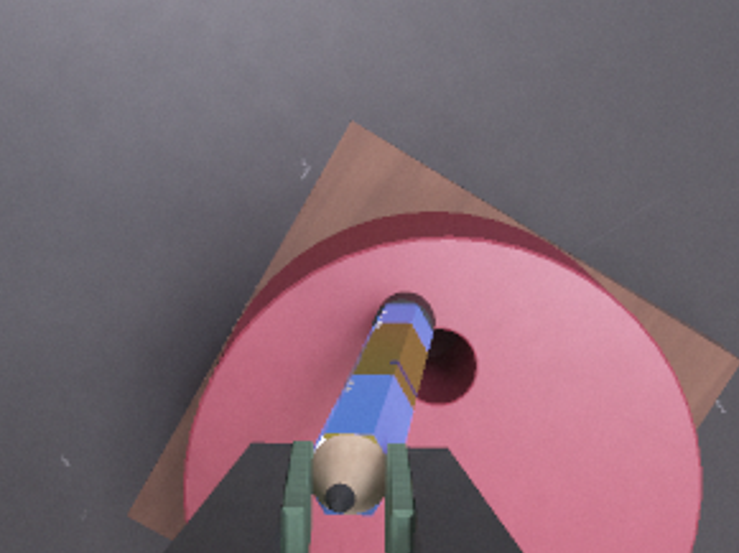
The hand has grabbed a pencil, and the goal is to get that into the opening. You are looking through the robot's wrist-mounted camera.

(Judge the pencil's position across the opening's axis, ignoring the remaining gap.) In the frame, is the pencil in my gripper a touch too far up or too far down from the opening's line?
up
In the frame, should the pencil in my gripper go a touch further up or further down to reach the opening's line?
down
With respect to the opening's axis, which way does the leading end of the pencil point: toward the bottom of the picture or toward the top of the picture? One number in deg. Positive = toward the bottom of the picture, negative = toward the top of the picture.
0
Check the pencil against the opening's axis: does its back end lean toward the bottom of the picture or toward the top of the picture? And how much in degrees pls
0 deg
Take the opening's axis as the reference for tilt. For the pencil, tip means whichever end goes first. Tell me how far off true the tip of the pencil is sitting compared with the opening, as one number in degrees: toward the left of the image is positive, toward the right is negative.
-5°
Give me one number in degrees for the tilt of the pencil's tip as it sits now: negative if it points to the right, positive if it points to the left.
-5°
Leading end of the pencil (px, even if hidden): [405, 320]
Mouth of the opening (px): [438, 367]
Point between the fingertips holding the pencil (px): [349, 487]
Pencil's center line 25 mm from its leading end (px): [396, 347]
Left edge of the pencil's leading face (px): [382, 320]
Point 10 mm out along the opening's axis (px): [441, 379]
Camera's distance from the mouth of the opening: 25.1 cm
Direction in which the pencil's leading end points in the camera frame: [0.04, -0.28, 0.96]
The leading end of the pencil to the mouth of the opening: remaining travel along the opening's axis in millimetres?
Unclear from nearly end-on: roughly 0 to 4 mm. A look from the side would help.
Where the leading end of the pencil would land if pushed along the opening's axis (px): [405, 320]
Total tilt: 5 deg
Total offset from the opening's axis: 9 mm
